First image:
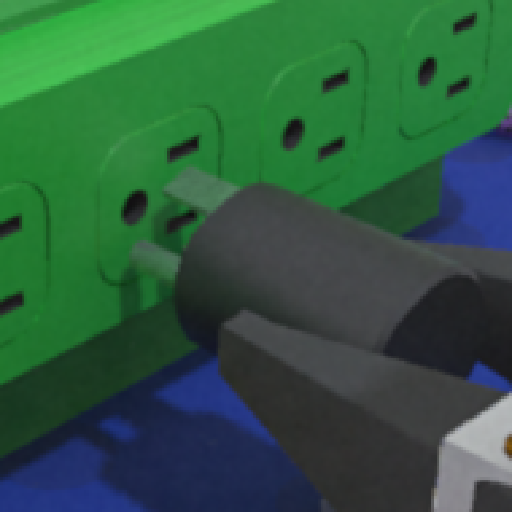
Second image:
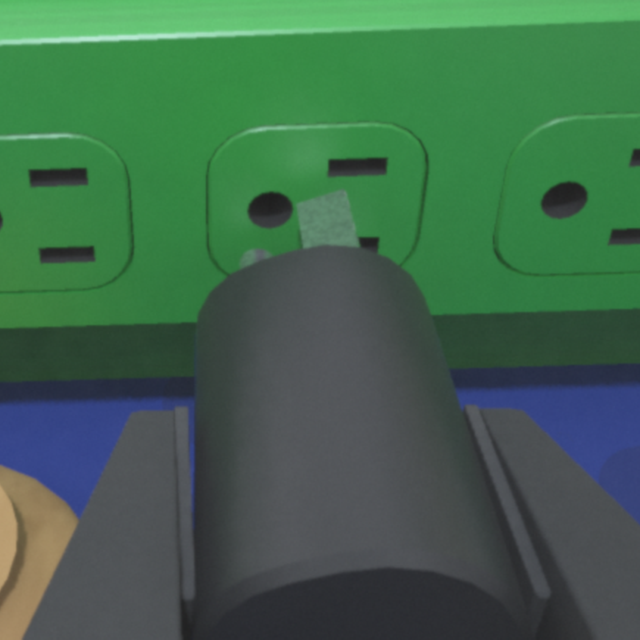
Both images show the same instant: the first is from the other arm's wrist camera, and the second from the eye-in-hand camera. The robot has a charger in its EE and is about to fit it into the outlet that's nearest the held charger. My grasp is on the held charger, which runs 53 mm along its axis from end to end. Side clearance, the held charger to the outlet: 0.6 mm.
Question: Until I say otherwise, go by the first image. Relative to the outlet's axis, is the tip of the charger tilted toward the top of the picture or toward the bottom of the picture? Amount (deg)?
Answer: up, 1°
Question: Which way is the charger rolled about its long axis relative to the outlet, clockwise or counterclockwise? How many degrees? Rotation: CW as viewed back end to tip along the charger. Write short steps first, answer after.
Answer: Across its tip, its midline runs from x=127, y=262 to x=198, y=198
Matched to the outlet, that would run from x=125, y=247 to x=200, y=214
So it's rolled about 21° counterclockwise
Answer: counterclockwise, 21°
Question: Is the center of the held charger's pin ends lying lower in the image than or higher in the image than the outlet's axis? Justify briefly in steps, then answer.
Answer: Tip at x=163, y=230, outlet at x=160, y=195
Gap along the axis ≈ 2.7 mm
Pushed straight in, it lands at x=150, y=224
Its miss has a component of 30.5 px toward the bottom of the picture
Scale that way ≈ 6.37 px/mm
Offset = 30.5 / 6.37 = 4.8 mm
Answer: lower
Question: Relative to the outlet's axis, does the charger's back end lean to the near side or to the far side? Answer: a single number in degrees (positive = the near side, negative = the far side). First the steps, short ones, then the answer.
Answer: Tip at x=163, y=230
50 mm back along its center line: x=412, y=349
If it were straight, that would be at x=423, y=347
The difference has a component of 8.2 px to the near side
At about 3.38 px/mm, that's 8.2 / 3.38 = 2.4 mm
Its back end leans asin(2.4 / 50) = 3° that way, so its tip points to the far side
Answer: 3
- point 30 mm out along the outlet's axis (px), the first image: x=309, y=260
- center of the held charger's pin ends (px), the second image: x=299, y=248
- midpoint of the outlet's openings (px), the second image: x=314, y=208
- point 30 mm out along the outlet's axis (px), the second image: x=361, y=381
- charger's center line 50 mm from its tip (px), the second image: x=356, y=621
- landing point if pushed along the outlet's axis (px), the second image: x=296, y=235
